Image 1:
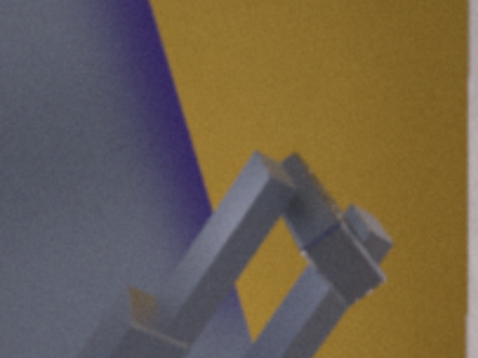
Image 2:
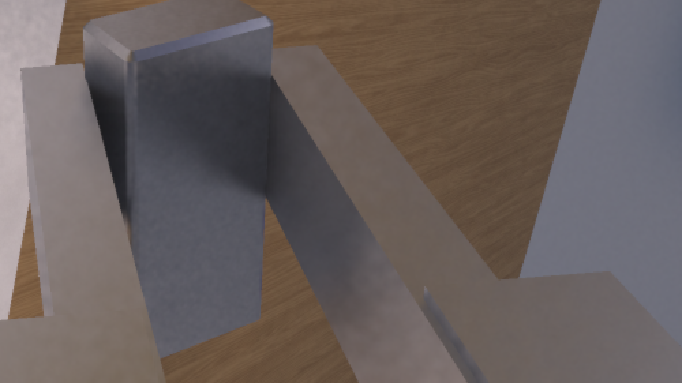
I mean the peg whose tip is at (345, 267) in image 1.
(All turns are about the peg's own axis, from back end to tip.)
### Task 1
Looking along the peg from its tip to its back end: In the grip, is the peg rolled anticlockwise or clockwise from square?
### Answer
clockwise

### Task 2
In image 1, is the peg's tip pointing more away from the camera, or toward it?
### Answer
toward

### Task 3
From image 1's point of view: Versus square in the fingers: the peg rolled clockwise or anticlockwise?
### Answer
clockwise
